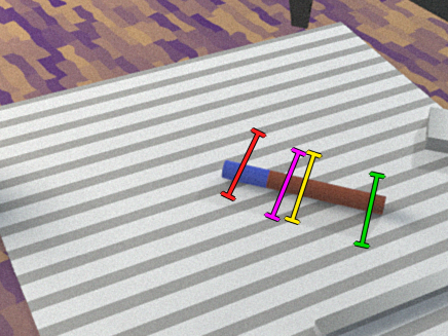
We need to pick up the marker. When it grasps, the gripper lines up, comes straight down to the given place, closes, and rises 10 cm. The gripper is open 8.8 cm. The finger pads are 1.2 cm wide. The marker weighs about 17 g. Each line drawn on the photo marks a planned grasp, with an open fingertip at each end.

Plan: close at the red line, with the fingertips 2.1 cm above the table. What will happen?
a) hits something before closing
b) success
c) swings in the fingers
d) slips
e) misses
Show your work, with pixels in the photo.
Open fingertips: [228, 196] and [258, 132]
Way in: clear.
Between the pads: nothing. They close 0.5 cm short of it.
Answer: e
